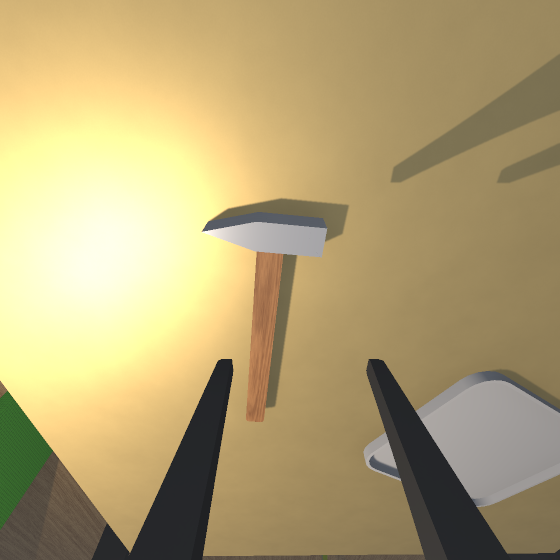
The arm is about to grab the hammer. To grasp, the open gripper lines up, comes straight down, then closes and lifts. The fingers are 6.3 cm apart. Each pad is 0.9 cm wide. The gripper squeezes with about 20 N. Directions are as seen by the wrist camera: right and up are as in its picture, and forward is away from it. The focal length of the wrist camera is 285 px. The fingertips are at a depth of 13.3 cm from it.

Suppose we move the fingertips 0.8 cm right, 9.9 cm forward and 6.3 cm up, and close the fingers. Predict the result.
A finger hits the hammer on the way in.

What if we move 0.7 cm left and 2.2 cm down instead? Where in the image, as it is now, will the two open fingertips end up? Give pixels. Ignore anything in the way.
(217, 411) and (351, 412)

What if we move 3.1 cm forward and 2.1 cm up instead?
(241, 312) and (350, 312)

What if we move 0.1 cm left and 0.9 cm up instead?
(231, 345) and (365, 345)

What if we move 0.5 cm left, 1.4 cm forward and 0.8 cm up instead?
(226, 340) and (348, 340)
